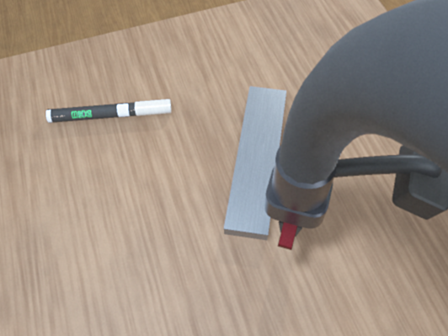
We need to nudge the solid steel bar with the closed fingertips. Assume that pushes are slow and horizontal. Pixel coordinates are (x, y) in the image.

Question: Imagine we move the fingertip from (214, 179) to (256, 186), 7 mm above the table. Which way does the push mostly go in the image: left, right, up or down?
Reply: right

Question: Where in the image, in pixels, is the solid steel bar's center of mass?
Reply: (257, 156)

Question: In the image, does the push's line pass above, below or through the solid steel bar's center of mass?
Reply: Below it

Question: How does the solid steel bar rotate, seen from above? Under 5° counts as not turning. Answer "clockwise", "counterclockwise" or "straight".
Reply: counterclockwise
